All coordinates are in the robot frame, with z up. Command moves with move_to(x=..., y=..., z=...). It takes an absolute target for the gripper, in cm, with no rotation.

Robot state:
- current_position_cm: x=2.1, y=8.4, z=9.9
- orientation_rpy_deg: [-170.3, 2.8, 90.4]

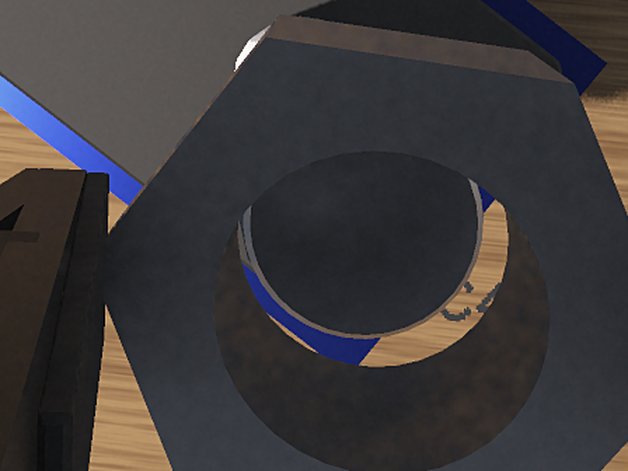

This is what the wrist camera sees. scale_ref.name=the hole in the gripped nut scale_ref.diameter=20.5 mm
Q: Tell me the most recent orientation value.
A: [-170.3, 2.8, 90.4]

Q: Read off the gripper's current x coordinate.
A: 2.1 cm
